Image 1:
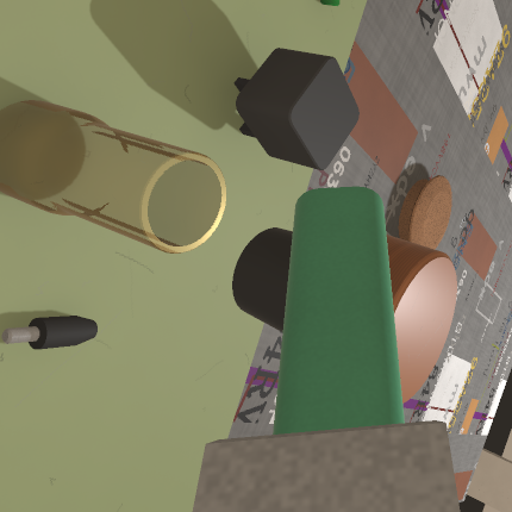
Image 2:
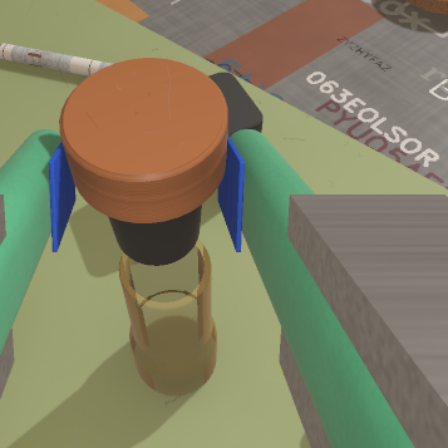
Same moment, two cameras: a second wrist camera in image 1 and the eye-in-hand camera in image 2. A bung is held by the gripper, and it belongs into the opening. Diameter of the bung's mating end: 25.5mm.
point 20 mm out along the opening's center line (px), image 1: (236, 221)
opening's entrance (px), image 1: (187, 203)
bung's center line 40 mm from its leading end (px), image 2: (144, 127)
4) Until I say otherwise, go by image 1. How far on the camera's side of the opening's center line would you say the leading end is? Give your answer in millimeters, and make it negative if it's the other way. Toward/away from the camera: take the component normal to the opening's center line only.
7.7
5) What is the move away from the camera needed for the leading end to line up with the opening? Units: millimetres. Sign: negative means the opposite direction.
7.7
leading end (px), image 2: (157, 228)
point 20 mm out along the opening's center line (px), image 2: (160, 233)
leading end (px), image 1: (266, 270)
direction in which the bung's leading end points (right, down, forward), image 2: [0.08, 0.63, 0.77]
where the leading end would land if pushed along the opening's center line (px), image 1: (153, 227)
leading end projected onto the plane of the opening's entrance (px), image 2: (166, 299)
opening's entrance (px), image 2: (164, 266)
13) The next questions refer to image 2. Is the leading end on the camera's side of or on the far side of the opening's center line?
camera's side
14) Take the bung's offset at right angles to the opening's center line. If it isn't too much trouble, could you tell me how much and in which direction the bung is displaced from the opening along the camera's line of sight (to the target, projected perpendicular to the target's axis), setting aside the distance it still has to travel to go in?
12.3 mm toward the camera
